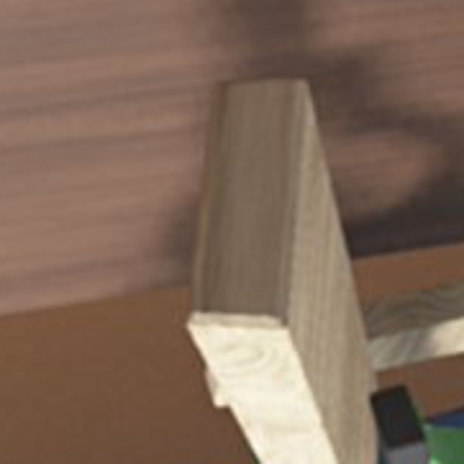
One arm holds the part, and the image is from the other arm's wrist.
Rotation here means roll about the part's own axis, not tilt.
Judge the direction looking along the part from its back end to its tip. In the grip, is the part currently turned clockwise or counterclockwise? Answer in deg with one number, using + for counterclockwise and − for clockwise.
22

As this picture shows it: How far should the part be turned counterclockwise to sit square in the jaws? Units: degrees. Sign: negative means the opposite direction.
22
